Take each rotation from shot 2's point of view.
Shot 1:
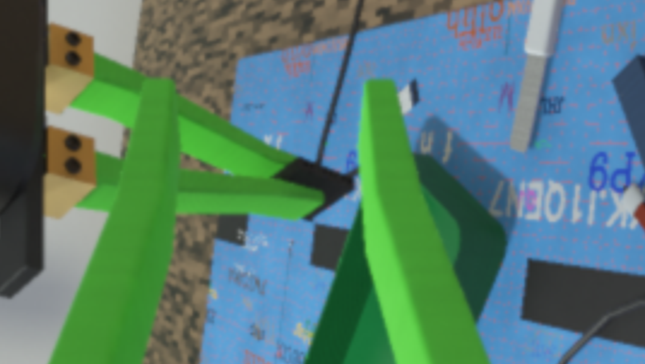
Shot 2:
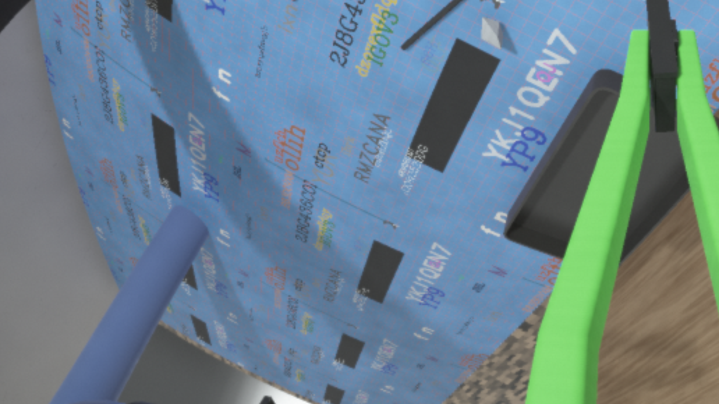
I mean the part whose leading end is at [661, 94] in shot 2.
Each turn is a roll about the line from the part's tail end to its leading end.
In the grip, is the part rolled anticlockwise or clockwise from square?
anticlockwise

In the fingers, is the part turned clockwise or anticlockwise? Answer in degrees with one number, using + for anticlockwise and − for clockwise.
5
